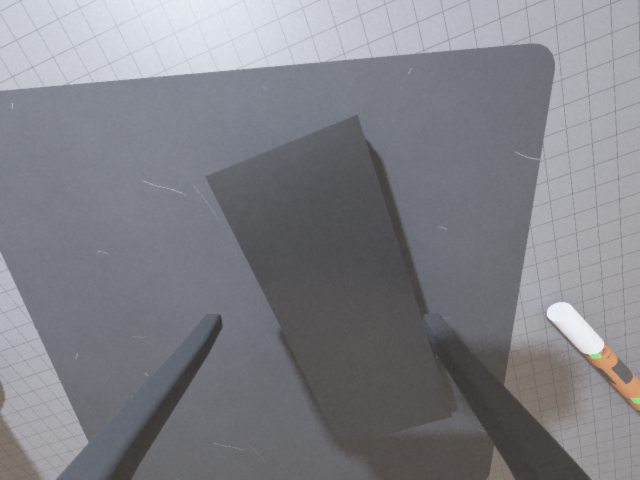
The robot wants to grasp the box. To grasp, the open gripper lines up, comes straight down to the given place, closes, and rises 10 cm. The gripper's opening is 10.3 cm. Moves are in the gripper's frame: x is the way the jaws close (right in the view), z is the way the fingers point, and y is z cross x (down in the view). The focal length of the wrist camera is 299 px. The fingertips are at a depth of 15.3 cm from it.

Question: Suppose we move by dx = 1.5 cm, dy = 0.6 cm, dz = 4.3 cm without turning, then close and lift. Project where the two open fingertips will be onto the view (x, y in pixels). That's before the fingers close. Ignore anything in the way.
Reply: [266, 291] and [423, 290]

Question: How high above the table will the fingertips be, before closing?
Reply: 1.6 cm

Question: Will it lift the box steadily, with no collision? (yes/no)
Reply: yes

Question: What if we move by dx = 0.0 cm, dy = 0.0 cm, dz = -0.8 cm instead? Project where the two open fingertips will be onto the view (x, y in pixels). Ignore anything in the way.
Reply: [216, 331] and [428, 331]
